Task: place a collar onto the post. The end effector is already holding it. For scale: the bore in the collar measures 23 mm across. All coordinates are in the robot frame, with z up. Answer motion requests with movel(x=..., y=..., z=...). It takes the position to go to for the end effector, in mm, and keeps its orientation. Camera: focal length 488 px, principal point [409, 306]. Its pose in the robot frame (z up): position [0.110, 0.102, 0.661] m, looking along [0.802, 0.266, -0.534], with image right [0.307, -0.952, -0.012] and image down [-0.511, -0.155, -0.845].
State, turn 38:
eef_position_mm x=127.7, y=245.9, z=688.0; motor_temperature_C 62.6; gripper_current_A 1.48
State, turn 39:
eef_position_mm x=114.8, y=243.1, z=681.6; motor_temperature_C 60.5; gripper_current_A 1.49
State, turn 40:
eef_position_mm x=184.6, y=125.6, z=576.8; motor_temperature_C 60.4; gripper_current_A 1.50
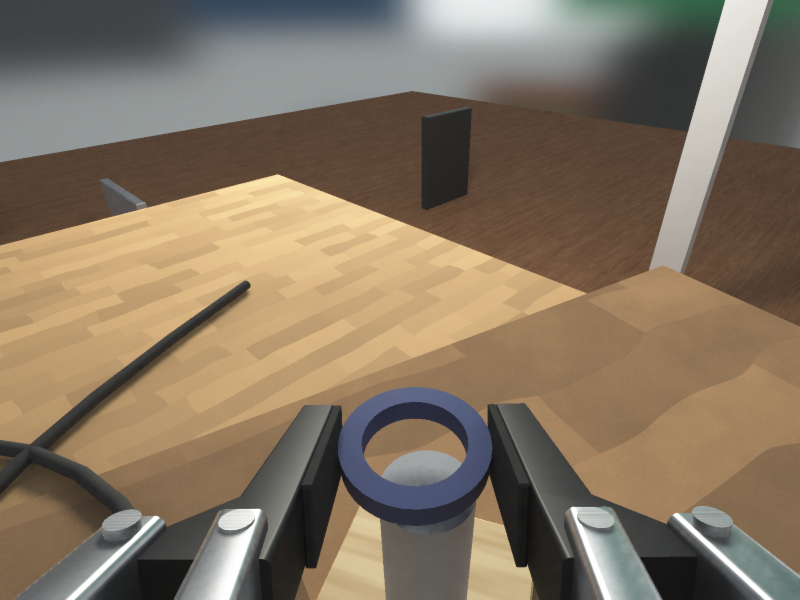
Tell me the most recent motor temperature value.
60.4 C
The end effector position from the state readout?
x=184.6, y=125.6, z=576.8
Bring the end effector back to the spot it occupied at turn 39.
movel(x=114.8, y=243.1, z=681.6)
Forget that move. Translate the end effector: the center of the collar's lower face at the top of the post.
movel(x=182.5, y=122.1, z=570.0)
